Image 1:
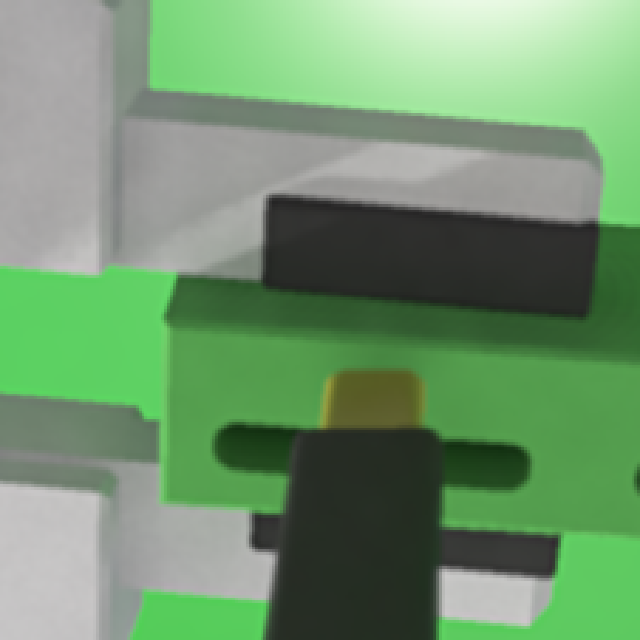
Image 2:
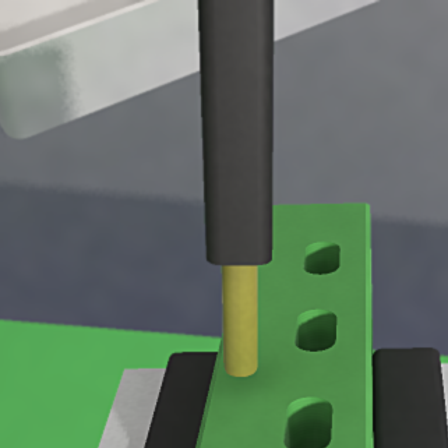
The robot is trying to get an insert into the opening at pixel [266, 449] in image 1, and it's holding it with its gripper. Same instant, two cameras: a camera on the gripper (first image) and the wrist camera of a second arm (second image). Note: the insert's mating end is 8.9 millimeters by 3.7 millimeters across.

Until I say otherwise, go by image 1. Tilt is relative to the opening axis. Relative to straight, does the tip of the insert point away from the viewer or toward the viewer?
toward

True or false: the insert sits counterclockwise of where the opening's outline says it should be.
True.

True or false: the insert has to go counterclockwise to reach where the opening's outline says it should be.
False.

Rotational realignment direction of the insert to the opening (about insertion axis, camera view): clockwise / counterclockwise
clockwise

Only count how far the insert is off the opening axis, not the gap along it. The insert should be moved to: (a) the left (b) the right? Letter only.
a

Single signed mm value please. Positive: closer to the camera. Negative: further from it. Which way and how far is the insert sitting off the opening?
8
